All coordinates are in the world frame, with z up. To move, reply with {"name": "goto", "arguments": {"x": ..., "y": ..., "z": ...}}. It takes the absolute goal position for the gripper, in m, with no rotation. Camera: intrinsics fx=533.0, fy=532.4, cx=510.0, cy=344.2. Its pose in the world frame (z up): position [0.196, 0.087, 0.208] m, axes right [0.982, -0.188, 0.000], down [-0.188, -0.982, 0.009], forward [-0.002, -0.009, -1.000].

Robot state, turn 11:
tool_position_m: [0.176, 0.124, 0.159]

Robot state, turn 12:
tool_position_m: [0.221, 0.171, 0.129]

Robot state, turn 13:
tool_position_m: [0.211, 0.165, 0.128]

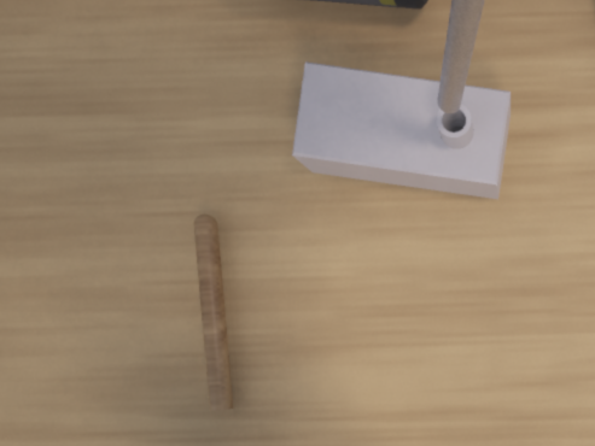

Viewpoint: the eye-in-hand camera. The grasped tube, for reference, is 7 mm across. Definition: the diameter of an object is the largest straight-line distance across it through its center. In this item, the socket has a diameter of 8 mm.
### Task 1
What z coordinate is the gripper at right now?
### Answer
0.128

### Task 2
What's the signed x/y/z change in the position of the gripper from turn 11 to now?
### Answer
[0.035, 0.041, -0.031]

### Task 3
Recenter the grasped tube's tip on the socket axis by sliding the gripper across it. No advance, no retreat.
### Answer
{"name": "goto", "arguments": {"x": 0.211, "y": 0.166, "z": 0.128}}
